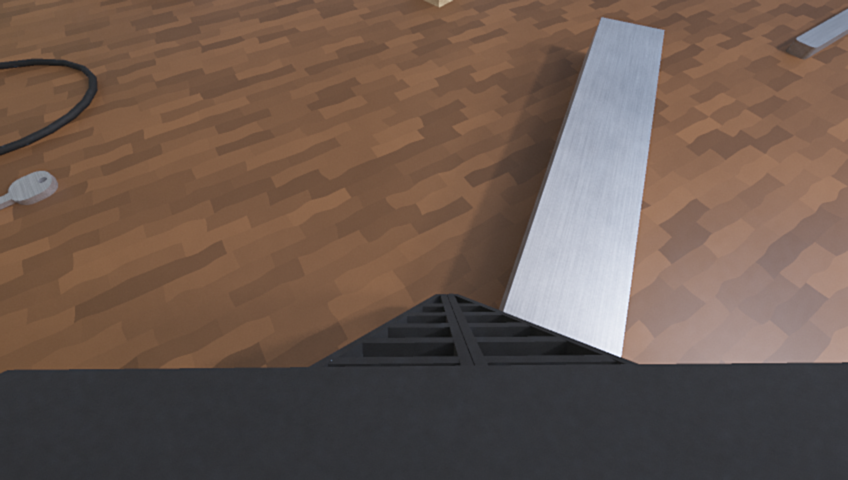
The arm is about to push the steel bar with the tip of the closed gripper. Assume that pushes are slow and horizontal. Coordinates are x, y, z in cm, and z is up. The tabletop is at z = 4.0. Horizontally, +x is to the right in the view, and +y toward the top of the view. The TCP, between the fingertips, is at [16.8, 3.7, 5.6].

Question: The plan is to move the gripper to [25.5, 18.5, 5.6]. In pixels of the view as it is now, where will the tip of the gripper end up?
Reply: [579, 74]

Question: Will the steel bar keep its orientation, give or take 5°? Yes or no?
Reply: Yes

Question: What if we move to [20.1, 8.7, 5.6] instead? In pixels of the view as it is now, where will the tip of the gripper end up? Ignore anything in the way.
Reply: [512, 198]

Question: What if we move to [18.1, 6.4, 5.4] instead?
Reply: [474, 244]
